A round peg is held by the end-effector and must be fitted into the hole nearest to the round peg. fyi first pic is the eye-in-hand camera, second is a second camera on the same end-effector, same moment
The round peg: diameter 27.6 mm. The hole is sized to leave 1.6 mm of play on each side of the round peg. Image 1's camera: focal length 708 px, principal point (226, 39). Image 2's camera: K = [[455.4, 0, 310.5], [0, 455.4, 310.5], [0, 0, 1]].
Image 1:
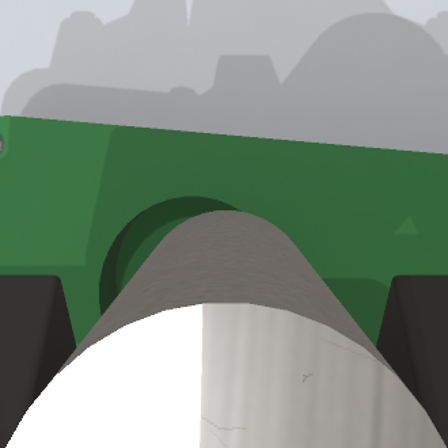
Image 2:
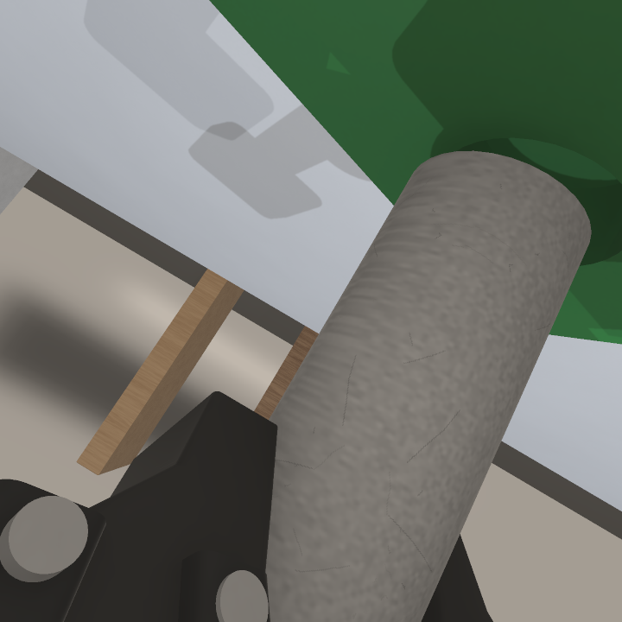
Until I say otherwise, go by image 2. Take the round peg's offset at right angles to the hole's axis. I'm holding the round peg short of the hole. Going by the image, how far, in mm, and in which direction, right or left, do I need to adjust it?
4.2 mm, right
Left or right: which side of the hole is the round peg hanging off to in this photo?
left
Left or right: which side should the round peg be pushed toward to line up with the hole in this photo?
right
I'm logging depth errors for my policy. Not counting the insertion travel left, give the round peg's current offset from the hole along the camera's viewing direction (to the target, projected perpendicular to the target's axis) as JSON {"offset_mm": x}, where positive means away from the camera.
{"offset_mm": -4.1}
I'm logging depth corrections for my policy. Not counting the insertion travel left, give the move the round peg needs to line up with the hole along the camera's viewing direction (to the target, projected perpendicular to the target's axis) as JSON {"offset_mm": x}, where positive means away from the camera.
{"offset_mm": 4.1}
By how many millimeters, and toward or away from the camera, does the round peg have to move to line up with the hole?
4.1 mm away from the camera.
